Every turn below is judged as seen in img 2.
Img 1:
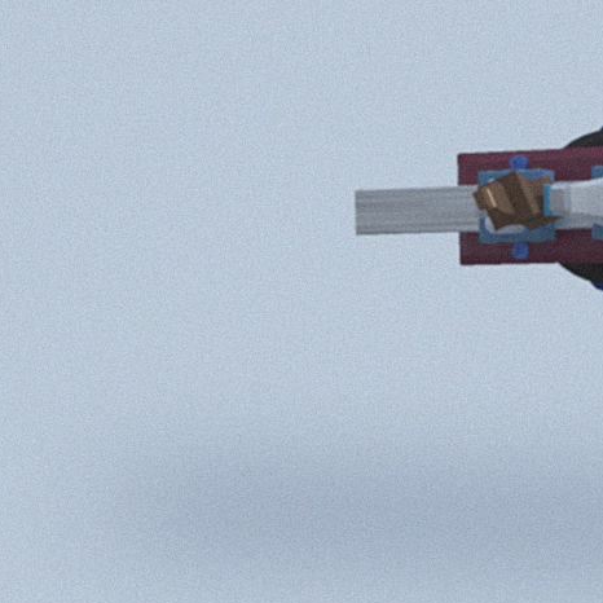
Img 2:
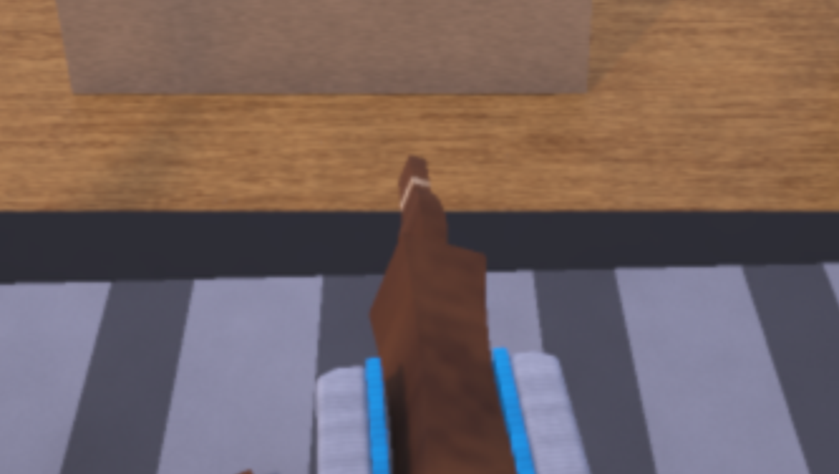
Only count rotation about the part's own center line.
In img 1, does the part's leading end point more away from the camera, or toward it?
toward

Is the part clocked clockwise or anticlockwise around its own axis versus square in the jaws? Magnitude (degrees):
clockwise, 22.0°

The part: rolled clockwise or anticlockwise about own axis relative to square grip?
clockwise
